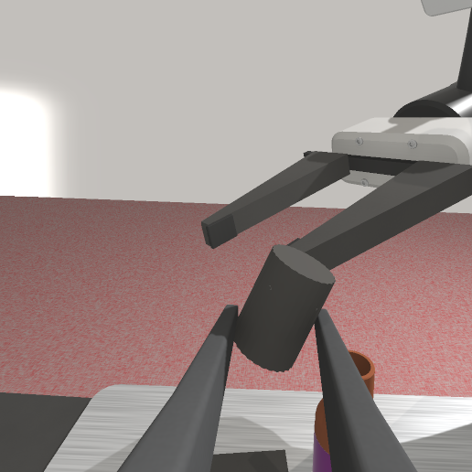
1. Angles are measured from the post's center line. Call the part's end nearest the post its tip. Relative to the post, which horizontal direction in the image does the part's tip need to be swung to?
Right
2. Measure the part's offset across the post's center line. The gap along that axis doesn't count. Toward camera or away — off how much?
4 mm toward the camera.
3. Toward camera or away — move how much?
4 mm away from the camera.
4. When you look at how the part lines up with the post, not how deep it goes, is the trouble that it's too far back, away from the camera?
No
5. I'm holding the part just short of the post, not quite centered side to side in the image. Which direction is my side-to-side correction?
Rightward.
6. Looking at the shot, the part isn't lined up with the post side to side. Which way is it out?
Left
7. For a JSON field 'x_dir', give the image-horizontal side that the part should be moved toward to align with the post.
right
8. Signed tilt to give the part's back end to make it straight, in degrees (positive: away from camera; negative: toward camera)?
-4°
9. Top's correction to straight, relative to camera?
4° toward the camera.
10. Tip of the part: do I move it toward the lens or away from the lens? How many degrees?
Away from the lens, 4°
